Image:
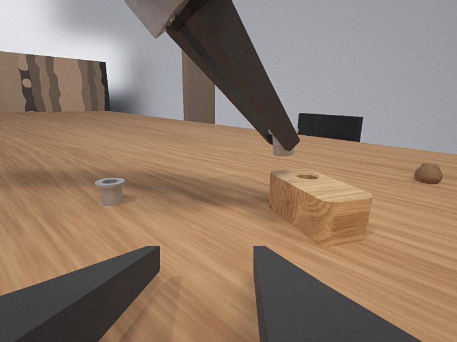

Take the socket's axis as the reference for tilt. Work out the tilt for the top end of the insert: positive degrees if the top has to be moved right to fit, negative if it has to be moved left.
+5°
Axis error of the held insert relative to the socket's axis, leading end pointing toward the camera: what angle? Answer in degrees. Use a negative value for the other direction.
-4
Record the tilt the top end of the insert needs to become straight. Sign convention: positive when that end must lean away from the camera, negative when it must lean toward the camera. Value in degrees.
4°
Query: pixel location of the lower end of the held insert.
(283, 153)
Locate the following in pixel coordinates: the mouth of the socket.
(307, 175)
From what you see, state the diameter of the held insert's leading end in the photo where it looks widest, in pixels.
21
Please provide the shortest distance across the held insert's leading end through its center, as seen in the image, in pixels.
5
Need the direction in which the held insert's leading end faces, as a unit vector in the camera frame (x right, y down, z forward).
[0.07, 0.94, 0.34]
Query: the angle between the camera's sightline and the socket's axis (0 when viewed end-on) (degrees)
76
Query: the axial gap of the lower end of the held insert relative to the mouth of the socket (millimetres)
17.4
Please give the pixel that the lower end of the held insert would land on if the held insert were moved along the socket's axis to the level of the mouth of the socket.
(282, 175)
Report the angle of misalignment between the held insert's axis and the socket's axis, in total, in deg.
7
